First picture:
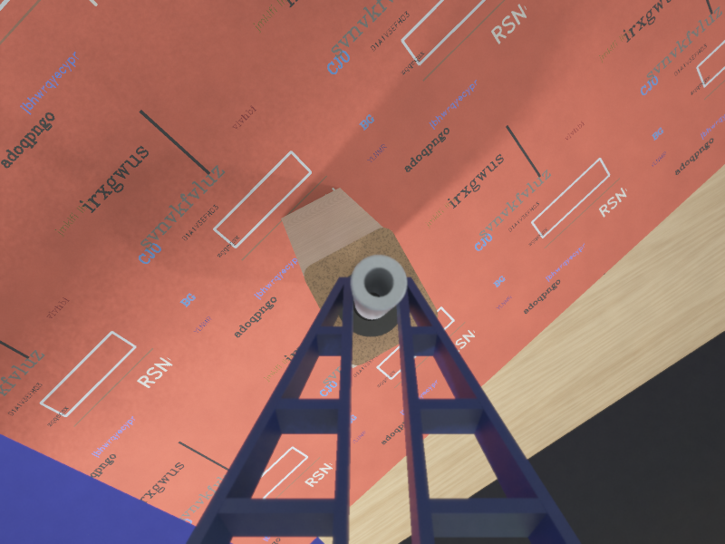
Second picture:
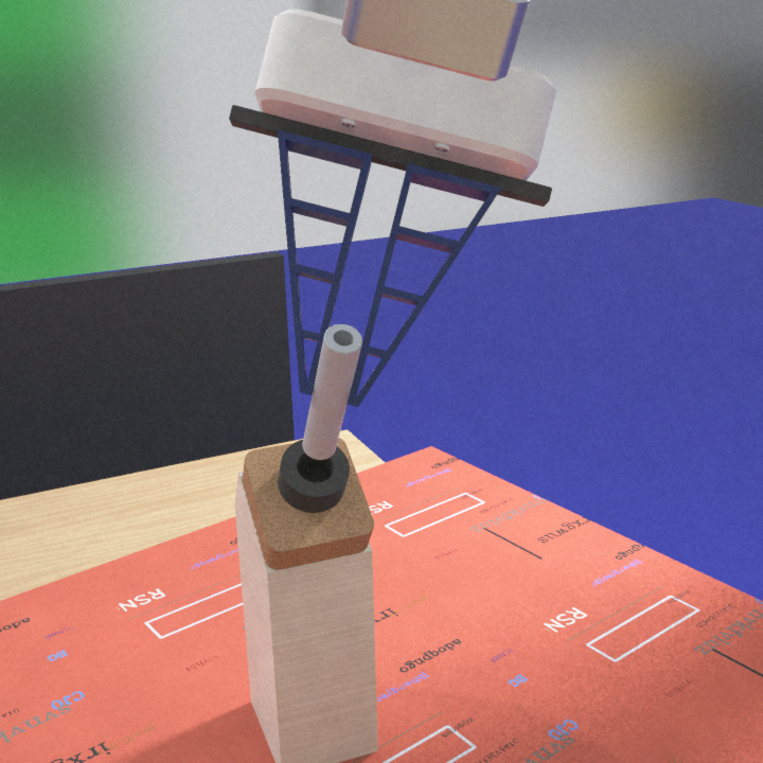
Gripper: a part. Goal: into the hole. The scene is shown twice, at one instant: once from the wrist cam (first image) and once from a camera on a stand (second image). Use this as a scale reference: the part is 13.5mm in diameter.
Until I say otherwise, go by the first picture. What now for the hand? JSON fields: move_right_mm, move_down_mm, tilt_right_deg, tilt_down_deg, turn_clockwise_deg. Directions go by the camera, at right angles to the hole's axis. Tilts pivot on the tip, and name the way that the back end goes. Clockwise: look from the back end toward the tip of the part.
{"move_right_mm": -0.4, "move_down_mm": -0.7, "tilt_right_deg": 0, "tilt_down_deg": 0, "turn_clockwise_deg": 0}
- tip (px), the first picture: (372, 301)
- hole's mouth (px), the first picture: (370, 302)
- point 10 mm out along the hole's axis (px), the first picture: (371, 300)
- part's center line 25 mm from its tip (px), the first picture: (374, 296)
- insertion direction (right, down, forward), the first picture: [0.00, 0.13, 0.99]
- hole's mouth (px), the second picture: (315, 466)
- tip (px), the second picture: (319, 445)
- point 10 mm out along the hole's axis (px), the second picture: (318, 453)
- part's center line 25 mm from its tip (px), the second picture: (327, 408)
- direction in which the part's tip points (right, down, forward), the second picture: [-0.18, 0.61, 0.77]
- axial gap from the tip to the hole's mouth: 14.1 mm
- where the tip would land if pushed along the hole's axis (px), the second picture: (314, 465)
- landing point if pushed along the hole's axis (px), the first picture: (371, 304)
